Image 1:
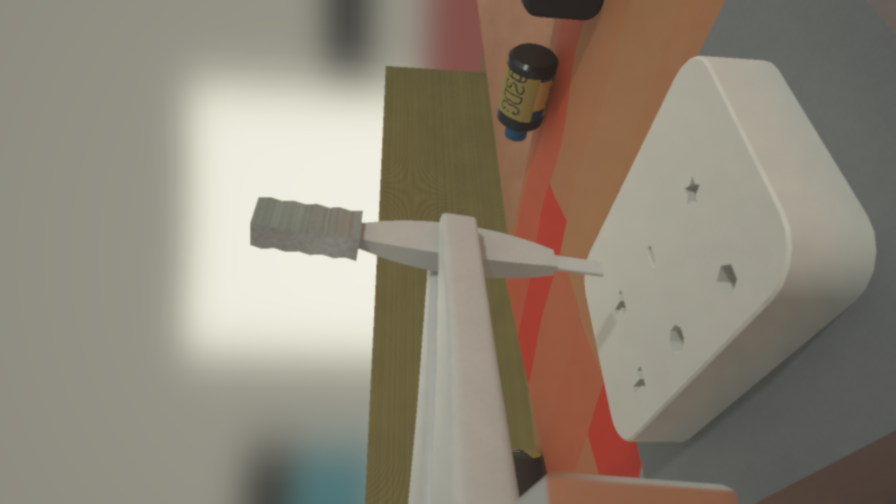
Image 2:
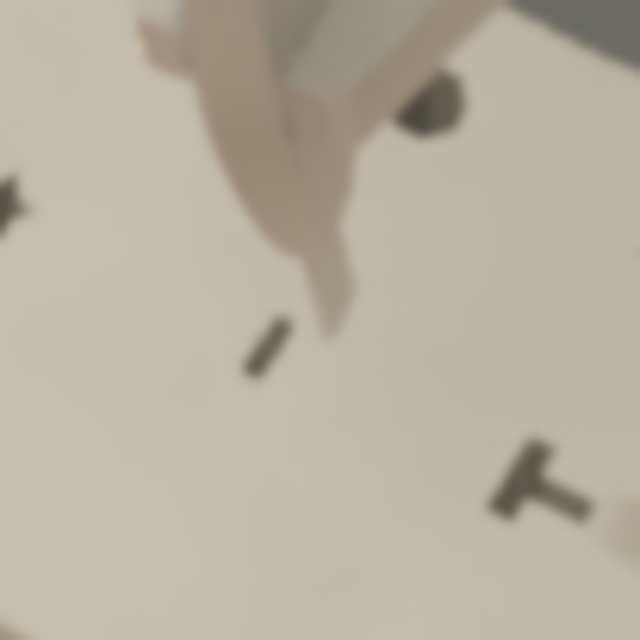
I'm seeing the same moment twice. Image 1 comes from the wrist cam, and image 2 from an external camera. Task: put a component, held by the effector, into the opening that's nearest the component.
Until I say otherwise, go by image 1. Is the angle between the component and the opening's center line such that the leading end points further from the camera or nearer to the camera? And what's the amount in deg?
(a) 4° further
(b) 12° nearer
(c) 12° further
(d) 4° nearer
a

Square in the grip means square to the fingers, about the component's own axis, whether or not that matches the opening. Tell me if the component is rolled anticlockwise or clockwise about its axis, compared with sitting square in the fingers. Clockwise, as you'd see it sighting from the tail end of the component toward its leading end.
anticlockwise

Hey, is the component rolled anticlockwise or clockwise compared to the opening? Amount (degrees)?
anticlockwise, 10°

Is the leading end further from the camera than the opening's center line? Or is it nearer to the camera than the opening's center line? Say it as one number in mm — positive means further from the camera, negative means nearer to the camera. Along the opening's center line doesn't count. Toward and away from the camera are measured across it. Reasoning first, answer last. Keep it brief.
Image 1: leading end at (601, 269), opening at (651, 256)
Image 2: leading end at (339, 313), opening at (268, 346)
Let g be the gap along the axis, d the offset away from image 1's camera, and s the offset downward in image 1
s ≈ 3.0 mm
In image 1 it looks 9.7 mm out along the axis: 0.91 g + 0.42 d - 0.01 s = 9.7
In image 2 it looks 1.8 mm out along the axis: 0.45 g - 0.83 d + 0.32 s = 1.8
Solving: g = 8.9 mm, d = 3.8 mm
Answer: 3.8

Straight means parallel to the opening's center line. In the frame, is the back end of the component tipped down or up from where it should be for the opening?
up
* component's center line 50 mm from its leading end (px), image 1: (361, 235)
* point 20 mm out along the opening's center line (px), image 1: (555, 252)
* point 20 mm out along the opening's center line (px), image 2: (264, 187)
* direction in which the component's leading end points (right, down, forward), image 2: [0.14, 0.56, 0.82]
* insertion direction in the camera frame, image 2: [0.02, 0.54, 0.84]
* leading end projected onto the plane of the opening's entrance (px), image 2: (340, 382)
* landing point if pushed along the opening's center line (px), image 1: (642, 270)
